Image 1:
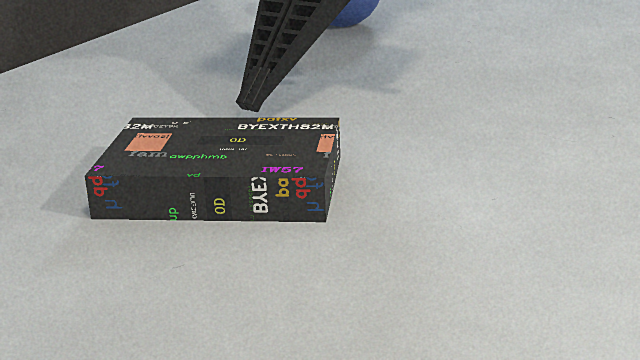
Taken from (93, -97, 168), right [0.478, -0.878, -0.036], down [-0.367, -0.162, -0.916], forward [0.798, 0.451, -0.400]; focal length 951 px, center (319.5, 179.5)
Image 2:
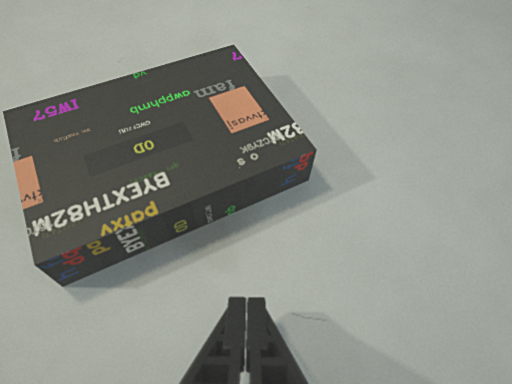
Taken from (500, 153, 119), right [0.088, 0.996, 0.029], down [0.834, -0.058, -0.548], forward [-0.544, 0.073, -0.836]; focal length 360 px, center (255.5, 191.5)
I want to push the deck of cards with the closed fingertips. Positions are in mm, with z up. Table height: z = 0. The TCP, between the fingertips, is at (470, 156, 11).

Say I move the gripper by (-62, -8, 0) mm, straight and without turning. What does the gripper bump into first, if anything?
The deck of cards

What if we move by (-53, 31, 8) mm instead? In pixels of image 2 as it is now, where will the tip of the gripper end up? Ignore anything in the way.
(321, 147)

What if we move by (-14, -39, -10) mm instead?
(127, 282)

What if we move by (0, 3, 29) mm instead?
(262, 271)
